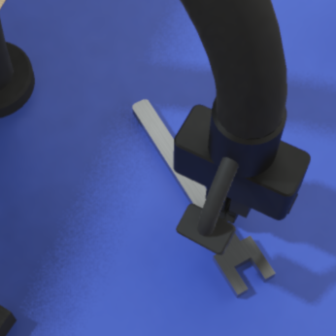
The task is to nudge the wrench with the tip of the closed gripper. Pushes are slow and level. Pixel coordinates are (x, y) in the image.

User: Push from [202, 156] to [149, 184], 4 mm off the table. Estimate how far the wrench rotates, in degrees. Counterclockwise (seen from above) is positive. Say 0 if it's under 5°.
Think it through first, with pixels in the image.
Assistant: In the image, it goes mostly left.
The center of mass is at [199, 198].
The push's line passes above the center of mass.
Pushing left, above the center of mass, turns it counterclockwise.
Answer: 29
